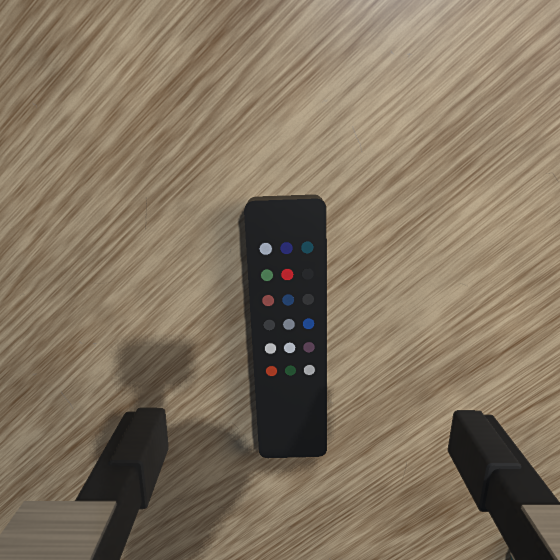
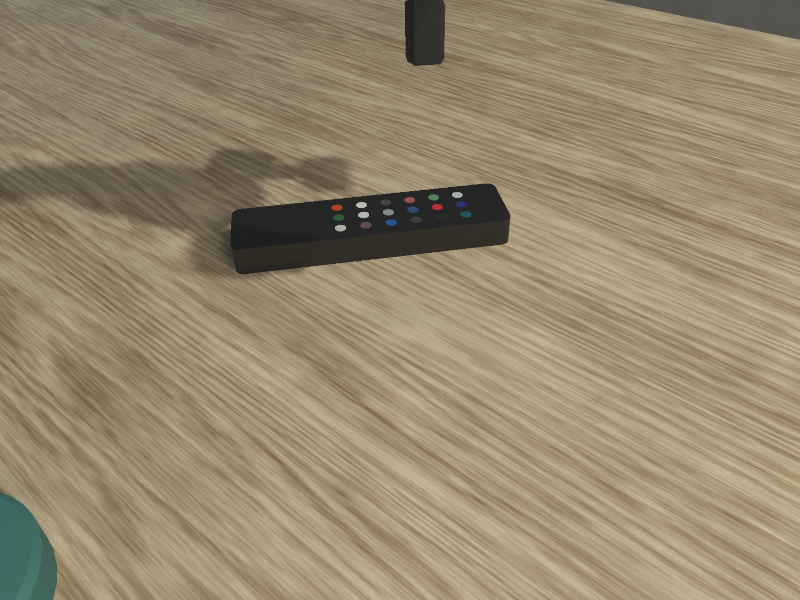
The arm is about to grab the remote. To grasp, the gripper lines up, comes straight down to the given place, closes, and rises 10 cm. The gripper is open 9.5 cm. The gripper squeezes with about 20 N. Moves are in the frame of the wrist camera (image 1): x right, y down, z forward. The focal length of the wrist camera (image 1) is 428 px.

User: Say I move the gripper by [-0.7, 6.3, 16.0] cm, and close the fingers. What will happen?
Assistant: It's held firmly, and lifts cleanly.

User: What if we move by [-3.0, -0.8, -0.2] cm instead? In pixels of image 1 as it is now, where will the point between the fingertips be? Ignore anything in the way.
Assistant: [217, 409]

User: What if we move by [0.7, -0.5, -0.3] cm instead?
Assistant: [329, 417]

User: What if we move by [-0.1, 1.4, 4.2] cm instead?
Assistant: [298, 427]

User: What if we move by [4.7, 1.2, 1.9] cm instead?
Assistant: [427, 442]

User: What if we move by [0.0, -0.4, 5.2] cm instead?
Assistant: [301, 380]

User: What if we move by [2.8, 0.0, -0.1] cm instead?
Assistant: [391, 431]

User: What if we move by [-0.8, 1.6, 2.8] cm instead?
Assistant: [284, 444]

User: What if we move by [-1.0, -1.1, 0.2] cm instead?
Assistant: [279, 395]
